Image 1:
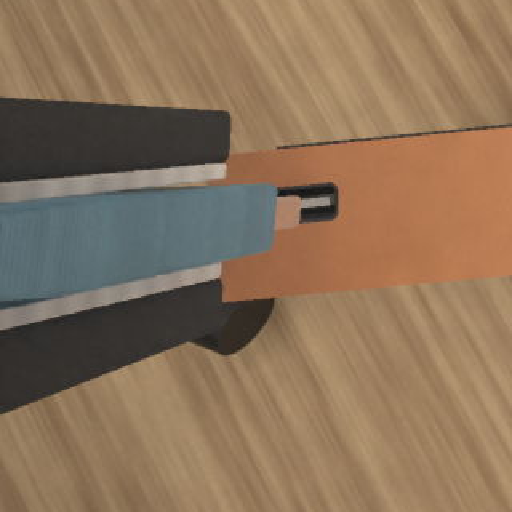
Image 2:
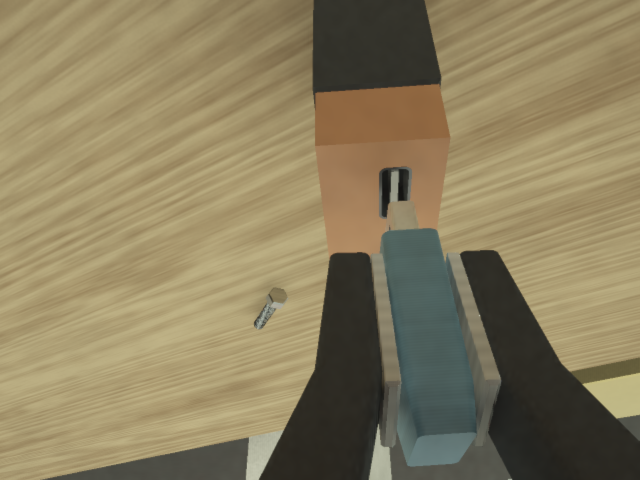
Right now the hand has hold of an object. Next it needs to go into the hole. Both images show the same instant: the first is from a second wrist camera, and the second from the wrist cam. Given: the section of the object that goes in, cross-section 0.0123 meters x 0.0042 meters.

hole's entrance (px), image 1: [292, 205]
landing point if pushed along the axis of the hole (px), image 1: [292, 205]

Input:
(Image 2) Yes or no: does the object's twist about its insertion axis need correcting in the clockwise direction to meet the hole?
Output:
No
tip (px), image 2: [397, 223]
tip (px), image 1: [257, 212]

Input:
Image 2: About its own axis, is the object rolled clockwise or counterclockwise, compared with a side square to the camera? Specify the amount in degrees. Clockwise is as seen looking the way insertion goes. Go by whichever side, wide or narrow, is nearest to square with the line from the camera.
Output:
11° clockwise
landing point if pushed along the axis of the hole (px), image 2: [394, 194]
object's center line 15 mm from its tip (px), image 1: [158, 226]
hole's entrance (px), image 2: [394, 194]
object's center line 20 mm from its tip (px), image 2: [417, 329]
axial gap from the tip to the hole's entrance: 0.7 cm

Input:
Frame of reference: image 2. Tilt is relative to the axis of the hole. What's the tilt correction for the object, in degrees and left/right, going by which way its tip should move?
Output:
3° right
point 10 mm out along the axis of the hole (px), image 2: [399, 239]
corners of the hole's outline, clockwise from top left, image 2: [382, 170], [409, 168], [406, 216], [381, 217]
